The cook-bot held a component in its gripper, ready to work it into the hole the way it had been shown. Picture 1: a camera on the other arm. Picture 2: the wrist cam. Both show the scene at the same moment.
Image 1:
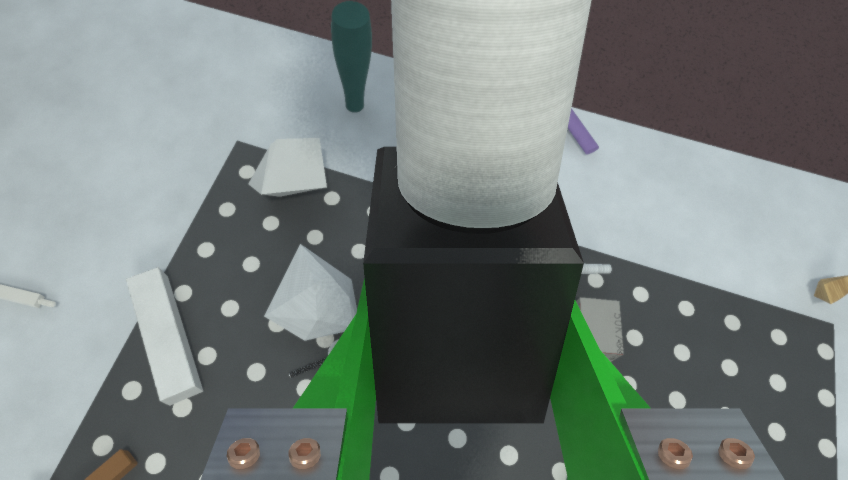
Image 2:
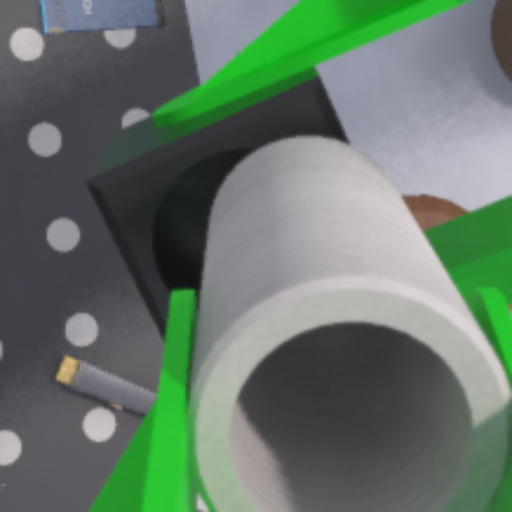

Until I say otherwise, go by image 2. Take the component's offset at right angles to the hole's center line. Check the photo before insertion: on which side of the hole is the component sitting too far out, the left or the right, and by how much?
The right, 9 mm

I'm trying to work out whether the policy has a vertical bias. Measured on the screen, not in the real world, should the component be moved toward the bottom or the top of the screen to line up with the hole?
Bottom
